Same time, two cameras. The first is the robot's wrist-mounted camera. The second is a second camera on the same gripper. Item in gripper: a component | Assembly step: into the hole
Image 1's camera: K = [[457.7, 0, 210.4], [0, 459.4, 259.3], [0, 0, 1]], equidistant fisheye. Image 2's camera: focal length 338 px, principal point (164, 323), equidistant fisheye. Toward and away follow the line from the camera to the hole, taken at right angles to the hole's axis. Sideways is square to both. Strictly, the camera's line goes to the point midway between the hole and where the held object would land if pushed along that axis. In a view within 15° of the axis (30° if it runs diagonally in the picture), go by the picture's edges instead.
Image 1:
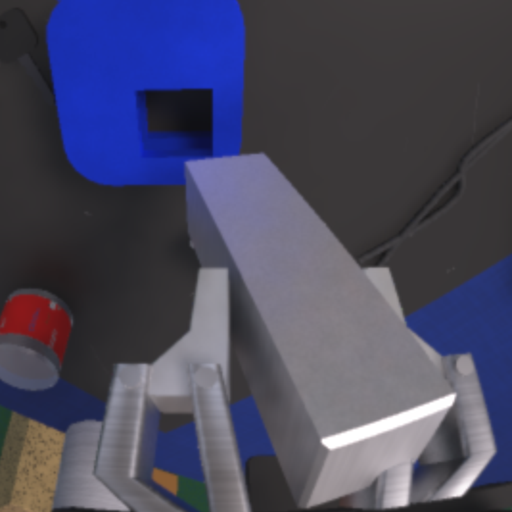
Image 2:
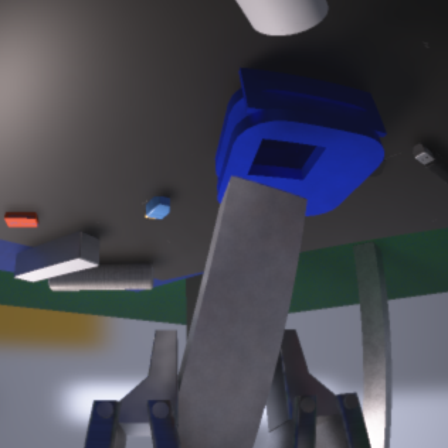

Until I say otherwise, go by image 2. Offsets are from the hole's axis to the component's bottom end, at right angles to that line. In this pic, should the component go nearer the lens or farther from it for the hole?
Farther

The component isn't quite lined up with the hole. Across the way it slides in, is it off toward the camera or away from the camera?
toward

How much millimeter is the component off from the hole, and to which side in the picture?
12.3 mm to the left

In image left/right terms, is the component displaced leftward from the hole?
Yes

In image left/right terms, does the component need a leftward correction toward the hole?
No

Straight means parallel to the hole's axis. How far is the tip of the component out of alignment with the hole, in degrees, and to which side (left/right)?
15 degrees, right

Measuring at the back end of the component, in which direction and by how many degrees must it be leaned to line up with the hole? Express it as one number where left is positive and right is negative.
-15°

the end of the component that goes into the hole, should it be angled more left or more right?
left
